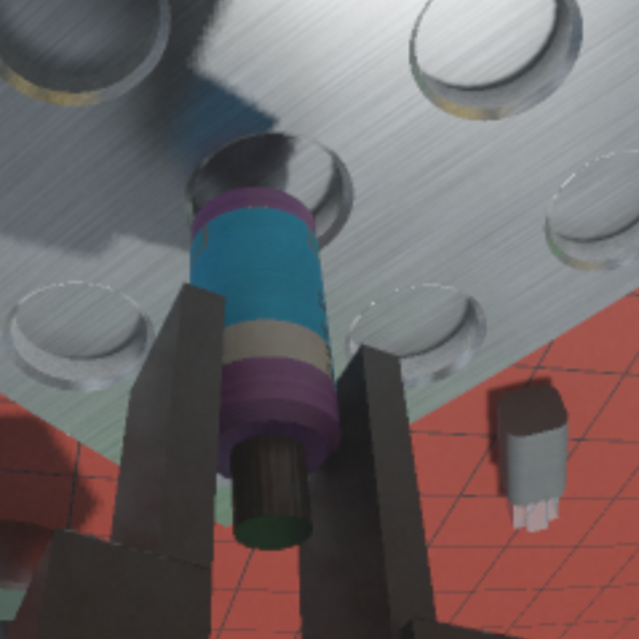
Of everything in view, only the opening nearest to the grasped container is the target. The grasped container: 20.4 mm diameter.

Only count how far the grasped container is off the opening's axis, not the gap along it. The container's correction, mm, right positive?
3.2 mm
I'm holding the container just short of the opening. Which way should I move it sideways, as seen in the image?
Right.
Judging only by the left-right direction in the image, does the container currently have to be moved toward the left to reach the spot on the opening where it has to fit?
No
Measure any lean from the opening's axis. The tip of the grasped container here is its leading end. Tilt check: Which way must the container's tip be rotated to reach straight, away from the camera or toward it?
The tip must be rotated 5.0° away from the camera.
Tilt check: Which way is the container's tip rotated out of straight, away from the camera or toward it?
The tip is rotated 5.0° toward the camera.
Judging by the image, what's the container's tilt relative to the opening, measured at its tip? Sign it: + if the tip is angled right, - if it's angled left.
3.5°
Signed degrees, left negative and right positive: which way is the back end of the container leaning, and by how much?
-3.5°
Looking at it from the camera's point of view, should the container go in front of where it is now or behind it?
front
